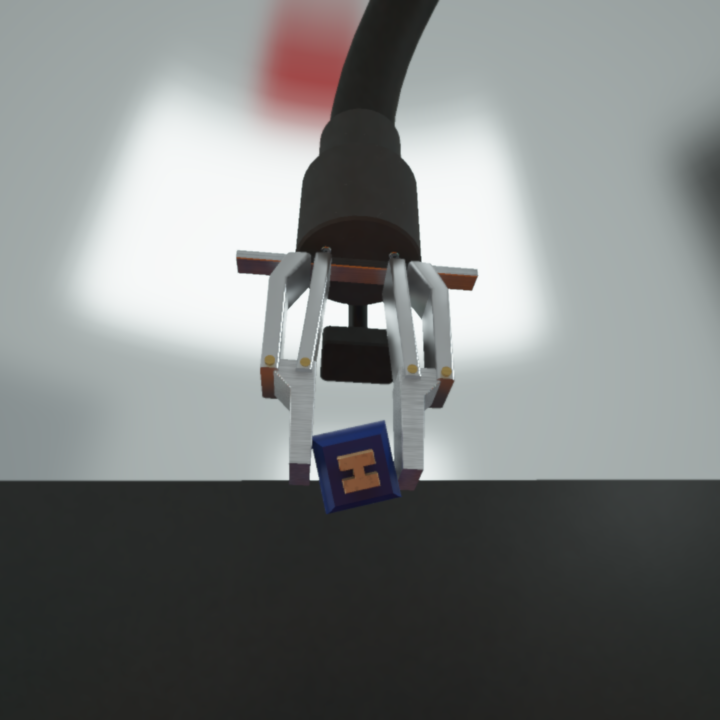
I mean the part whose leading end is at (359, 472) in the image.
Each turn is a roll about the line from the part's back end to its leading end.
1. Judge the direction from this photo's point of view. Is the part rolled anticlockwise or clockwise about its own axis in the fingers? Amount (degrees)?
anticlockwise, 15.5°

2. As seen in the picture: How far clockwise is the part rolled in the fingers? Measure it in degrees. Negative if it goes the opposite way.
-15.5
